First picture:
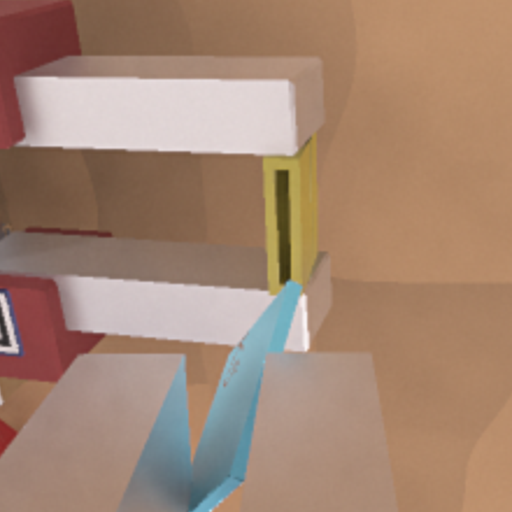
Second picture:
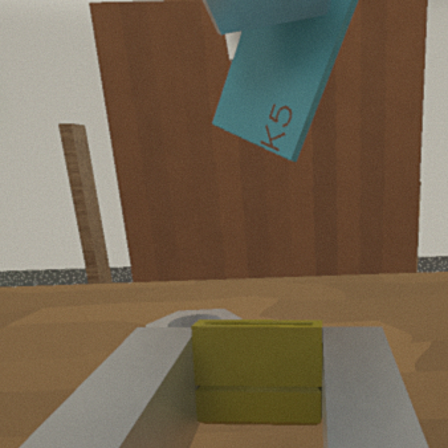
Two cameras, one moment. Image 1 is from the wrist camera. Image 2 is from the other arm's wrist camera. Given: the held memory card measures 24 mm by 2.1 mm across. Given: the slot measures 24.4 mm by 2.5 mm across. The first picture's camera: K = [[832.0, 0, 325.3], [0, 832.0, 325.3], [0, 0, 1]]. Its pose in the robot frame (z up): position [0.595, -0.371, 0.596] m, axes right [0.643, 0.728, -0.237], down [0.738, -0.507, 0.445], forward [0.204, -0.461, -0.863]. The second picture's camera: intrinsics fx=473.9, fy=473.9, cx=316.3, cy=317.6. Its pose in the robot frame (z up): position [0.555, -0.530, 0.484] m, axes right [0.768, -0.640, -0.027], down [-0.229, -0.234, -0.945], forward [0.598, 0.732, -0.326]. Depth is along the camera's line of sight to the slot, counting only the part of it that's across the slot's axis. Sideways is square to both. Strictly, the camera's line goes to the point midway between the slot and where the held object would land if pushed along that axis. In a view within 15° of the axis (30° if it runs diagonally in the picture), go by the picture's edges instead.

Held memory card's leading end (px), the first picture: [263, 321]
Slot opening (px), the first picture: [283, 230]
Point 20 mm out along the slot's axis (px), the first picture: [263, 273]
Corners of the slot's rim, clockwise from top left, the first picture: [275, 170], [288, 170], [291, 286], [279, 286]
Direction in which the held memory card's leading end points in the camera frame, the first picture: [0.20, -0.77, 0.60]
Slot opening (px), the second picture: [258, 323]
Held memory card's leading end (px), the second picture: [252, 142]
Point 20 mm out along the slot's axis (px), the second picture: [256, 233]
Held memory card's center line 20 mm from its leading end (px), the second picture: [286, 46]
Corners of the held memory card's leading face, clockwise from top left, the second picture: [211, 124], [218, 126], [296, 162], [290, 160]
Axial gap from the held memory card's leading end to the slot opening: 39.2 mm
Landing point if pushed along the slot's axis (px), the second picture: [257, 319]
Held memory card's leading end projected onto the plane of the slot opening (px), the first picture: [303, 226]
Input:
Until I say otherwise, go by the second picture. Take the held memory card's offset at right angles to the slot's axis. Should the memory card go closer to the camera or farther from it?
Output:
Closer
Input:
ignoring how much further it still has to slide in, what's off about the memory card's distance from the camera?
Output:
it's too far
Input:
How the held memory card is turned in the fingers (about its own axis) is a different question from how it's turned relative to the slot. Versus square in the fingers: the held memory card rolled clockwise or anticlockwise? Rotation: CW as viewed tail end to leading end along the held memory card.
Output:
Clockwise
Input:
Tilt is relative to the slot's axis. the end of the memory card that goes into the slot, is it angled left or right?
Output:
left
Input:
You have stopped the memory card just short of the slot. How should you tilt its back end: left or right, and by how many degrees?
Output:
Left, 22°
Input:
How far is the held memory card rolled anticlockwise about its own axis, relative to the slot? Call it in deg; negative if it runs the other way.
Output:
-32
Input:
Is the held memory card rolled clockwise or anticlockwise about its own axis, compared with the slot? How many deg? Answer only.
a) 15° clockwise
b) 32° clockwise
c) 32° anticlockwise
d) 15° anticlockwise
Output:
b
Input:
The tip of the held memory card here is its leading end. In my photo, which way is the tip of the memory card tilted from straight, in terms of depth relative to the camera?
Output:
Away from the camera
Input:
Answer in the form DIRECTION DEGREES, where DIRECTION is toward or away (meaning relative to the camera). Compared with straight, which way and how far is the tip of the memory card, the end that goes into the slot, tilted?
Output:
away 9
